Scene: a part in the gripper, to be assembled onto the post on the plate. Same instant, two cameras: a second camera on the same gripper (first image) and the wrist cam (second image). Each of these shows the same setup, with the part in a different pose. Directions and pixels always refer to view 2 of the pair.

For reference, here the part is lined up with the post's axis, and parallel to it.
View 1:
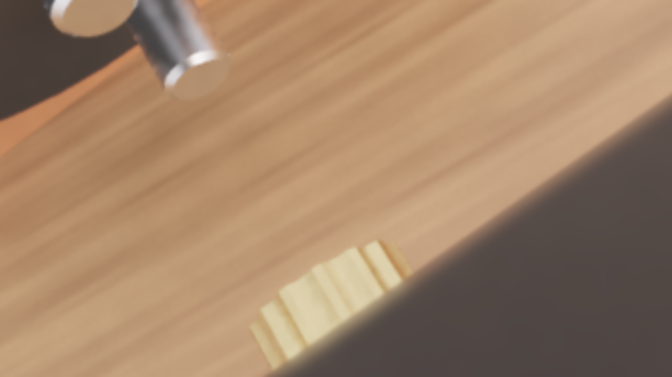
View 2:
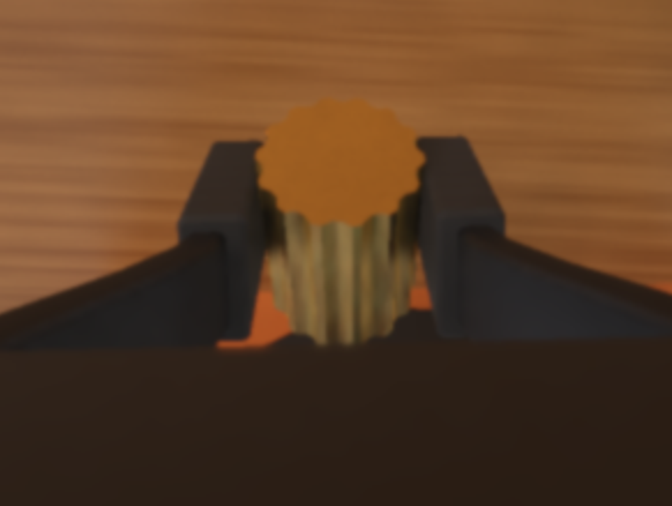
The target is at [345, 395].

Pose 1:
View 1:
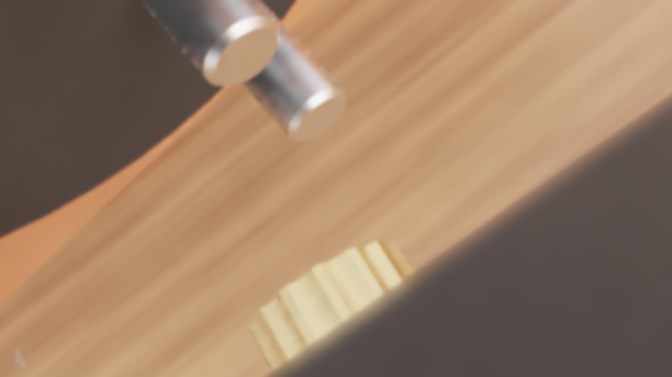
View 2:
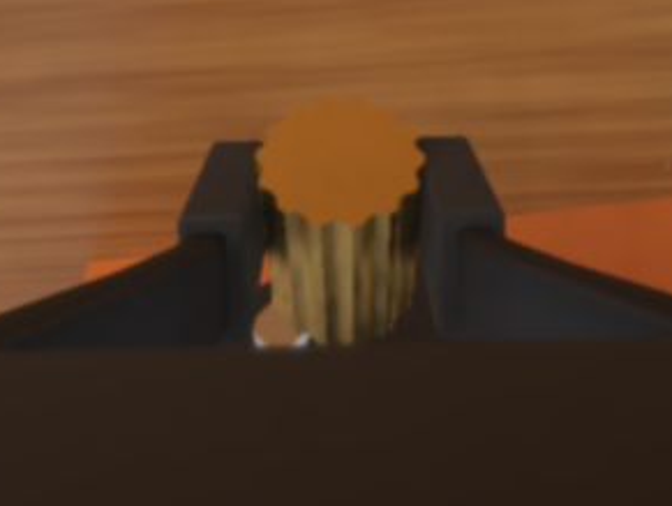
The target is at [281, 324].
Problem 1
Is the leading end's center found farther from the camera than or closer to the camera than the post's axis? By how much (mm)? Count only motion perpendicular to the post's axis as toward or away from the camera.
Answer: closer, 7.7 mm
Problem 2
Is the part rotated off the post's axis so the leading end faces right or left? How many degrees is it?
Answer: left, 8.1 degrees
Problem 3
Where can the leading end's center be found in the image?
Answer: [342, 278]
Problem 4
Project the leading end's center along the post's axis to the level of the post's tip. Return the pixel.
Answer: [362, 349]

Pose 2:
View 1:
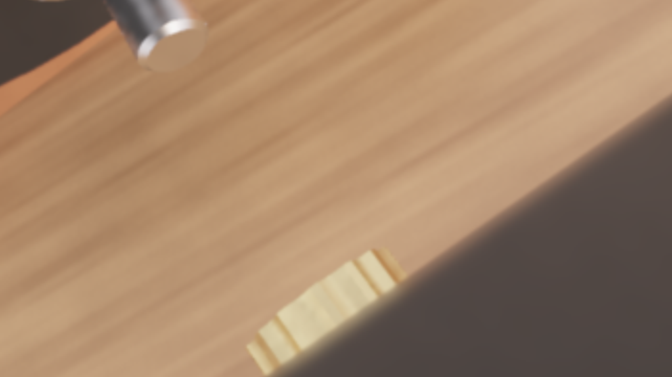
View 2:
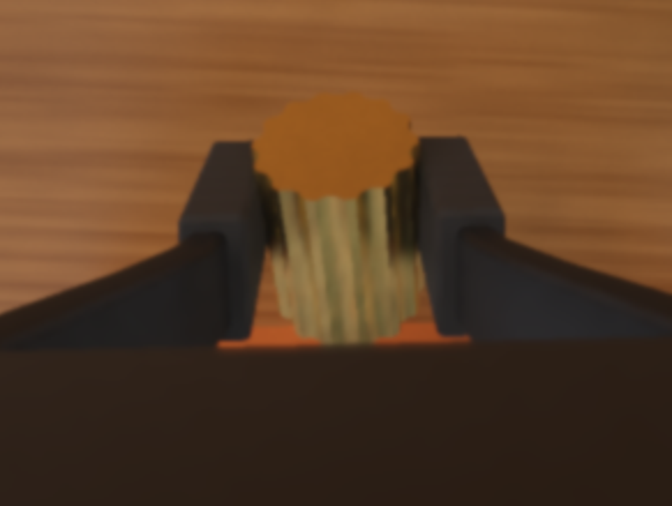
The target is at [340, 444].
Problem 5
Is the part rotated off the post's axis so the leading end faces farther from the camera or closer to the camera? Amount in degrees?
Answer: closer, 6.7 degrees
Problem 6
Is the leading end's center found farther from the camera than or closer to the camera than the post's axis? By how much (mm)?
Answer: farther, 4.0 mm
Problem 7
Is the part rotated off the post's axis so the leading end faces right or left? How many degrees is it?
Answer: right, 3.4 degrees
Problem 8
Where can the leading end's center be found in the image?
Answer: [349, 285]
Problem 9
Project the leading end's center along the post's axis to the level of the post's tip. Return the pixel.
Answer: [351, 413]

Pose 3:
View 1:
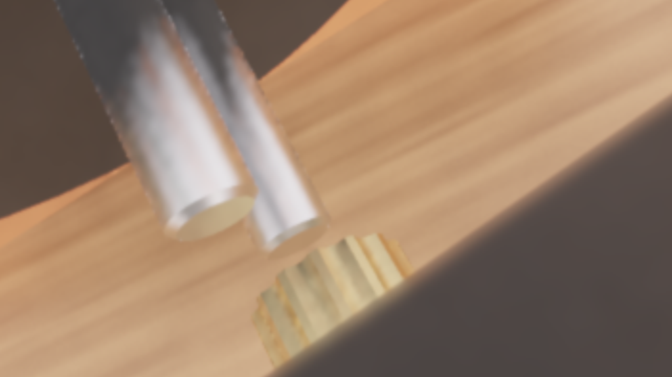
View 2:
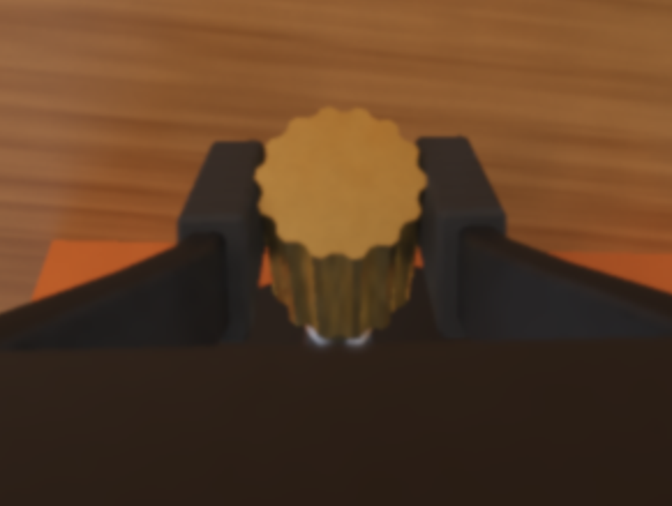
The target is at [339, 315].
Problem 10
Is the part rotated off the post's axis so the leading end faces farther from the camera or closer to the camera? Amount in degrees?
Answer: farther, 14.1 degrees
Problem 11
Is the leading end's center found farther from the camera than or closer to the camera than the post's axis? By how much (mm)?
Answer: farther, 3.1 mm
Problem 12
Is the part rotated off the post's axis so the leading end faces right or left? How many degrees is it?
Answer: right, 2.5 degrees
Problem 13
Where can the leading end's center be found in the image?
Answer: [342, 267]
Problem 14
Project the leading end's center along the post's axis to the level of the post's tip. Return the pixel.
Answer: [339, 292]

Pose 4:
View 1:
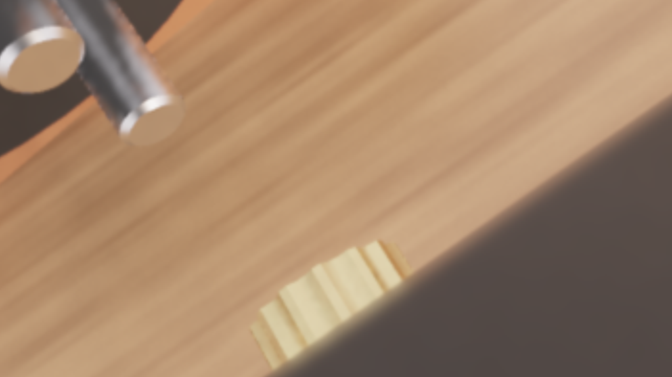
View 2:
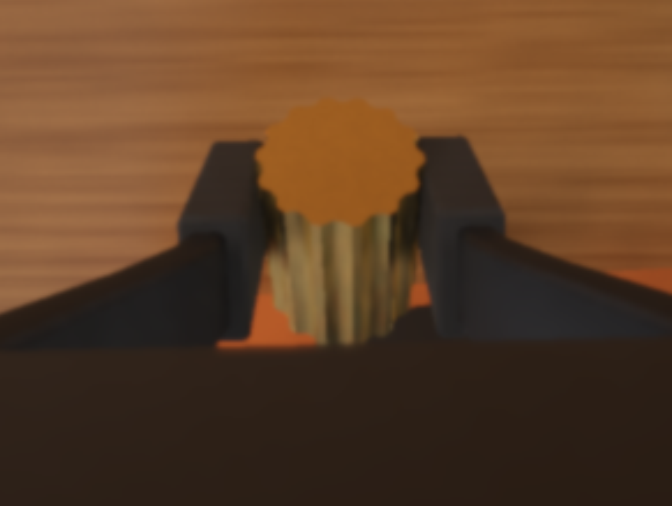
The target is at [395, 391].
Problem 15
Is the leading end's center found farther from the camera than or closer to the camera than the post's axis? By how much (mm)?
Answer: farther, 0.5 mm
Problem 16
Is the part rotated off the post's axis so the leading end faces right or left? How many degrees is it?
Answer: left, 4.4 degrees
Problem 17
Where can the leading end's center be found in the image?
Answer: [342, 278]
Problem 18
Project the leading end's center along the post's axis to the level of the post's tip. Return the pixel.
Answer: [360, 392]

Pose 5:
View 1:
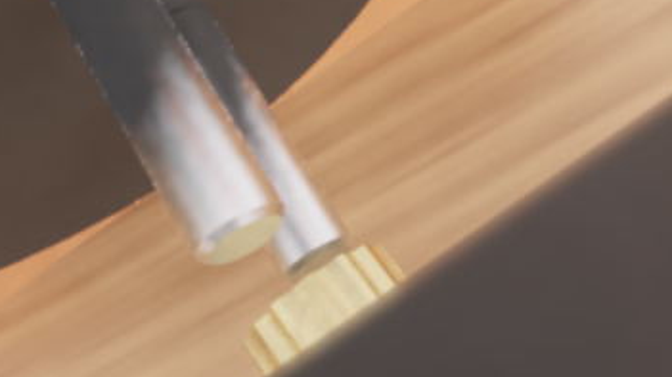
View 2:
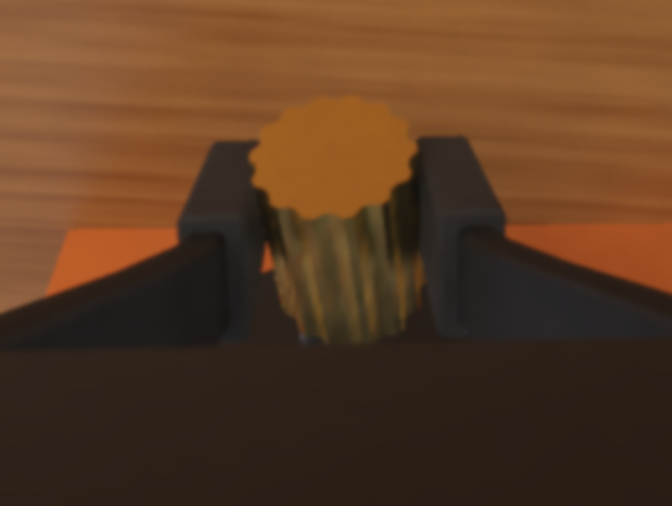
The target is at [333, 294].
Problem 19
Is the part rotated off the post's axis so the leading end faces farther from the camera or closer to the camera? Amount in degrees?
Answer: 0.0 degrees
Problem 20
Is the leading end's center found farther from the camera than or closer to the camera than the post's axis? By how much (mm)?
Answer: 0.0 mm
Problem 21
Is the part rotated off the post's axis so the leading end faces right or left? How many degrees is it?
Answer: right, 5.1 degrees
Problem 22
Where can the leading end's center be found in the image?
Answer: [352, 280]
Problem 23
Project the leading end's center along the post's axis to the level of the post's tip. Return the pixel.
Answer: [352, 293]
